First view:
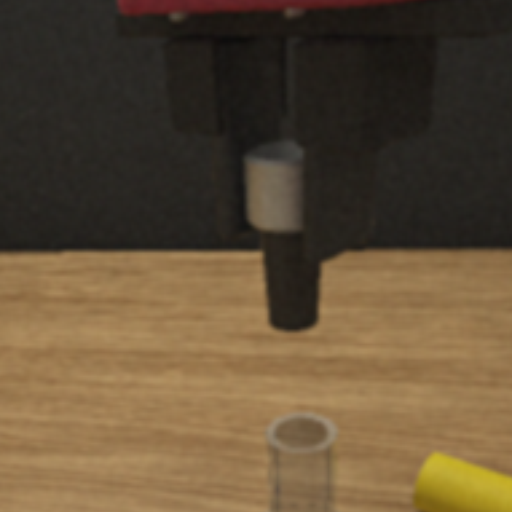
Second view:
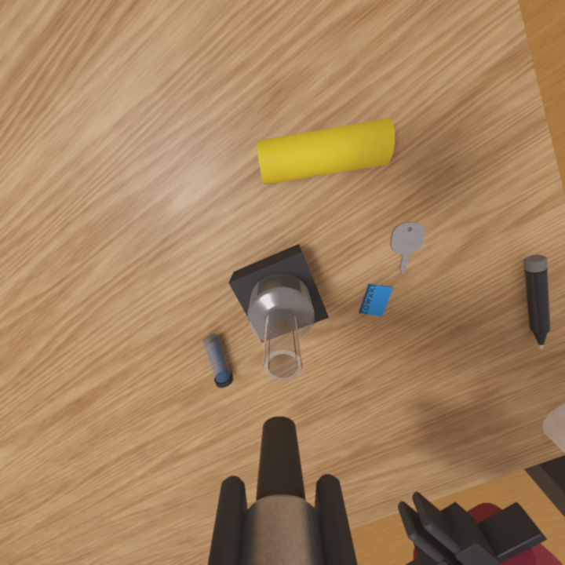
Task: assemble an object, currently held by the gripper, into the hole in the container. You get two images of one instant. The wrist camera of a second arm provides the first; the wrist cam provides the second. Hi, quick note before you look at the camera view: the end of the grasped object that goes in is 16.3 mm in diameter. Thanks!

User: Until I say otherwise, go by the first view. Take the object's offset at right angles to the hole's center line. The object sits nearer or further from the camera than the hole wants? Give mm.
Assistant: Further, 1.8 mm.
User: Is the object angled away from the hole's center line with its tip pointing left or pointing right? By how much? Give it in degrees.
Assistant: left, 0.2°
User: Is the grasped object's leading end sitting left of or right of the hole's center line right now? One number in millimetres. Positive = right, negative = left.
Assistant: -1.9
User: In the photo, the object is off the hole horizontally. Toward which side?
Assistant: The left side
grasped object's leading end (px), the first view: [293, 321]
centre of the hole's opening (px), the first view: [301, 432]
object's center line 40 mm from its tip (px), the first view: [291, 175]
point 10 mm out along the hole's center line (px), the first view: [301, 405]
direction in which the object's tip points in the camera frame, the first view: [0.08, 0.82, 0.57]
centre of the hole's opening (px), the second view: [282, 366]
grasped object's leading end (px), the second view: [279, 427]
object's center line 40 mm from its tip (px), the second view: [282, 561]
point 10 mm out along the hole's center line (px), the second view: [283, 379]
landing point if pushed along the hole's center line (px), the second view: [278, 366]
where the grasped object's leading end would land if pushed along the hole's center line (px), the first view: [295, 429]
